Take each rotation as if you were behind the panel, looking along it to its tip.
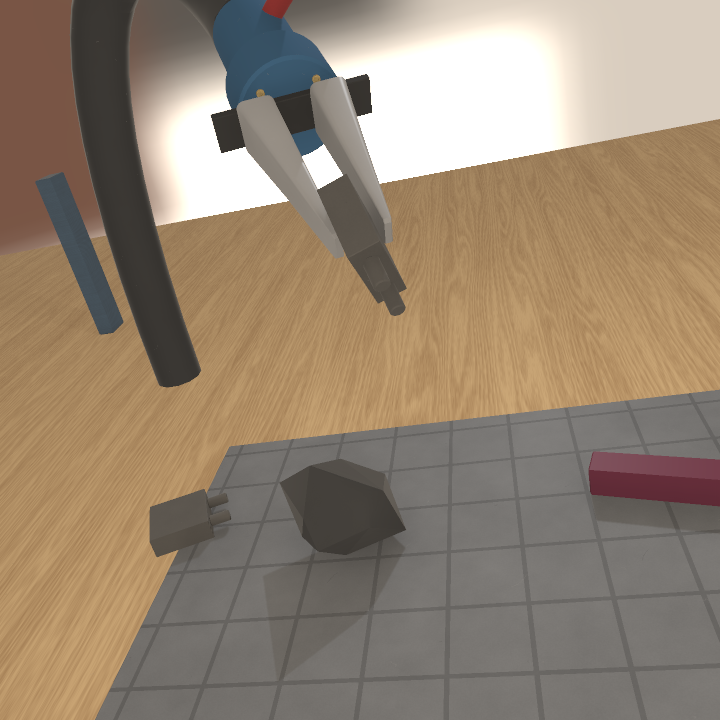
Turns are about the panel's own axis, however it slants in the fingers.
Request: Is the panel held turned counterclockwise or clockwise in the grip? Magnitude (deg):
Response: Clockwise, 19 degrees
